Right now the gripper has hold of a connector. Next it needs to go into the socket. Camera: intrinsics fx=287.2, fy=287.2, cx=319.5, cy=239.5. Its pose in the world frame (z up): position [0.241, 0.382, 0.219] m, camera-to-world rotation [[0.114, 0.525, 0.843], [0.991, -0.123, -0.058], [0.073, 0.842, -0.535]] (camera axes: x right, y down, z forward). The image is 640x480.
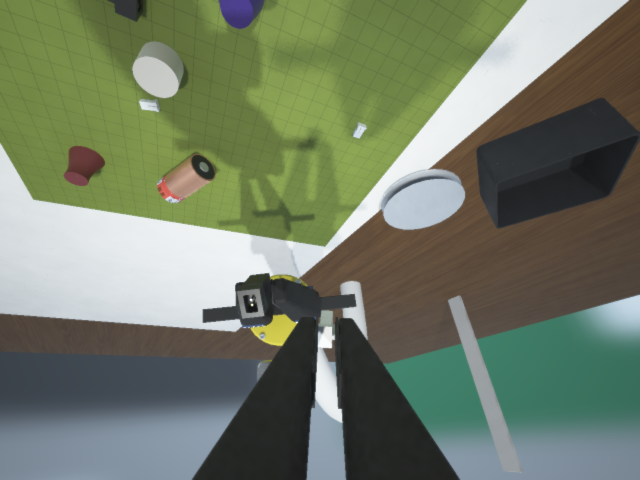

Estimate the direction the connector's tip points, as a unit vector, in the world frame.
[0.69, 0.06, -0.72]

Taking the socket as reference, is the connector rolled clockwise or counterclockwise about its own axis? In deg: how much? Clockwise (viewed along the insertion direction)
8° clockwise

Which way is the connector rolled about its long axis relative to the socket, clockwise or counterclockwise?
Clockwise

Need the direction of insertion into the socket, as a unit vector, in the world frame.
[0.72, -0.01, -0.69]

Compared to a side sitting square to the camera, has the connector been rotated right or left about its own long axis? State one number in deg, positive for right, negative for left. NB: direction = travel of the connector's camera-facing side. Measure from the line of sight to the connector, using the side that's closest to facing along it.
-5

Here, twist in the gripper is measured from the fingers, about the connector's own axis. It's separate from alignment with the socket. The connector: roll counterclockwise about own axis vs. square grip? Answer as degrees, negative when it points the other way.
0
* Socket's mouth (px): (250, 303)
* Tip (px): (327, 318)
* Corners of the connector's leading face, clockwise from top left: (321, 310), (332, 310), (332, 326), (321, 325)
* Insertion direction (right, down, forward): [0.02, -0.20, 0.98]
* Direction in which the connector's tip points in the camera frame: [0.08, -0.25, 0.96]

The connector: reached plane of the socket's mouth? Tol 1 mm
Yes
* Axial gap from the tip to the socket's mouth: 0.5 mm
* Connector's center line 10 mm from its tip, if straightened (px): (327, 329)
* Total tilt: 5°
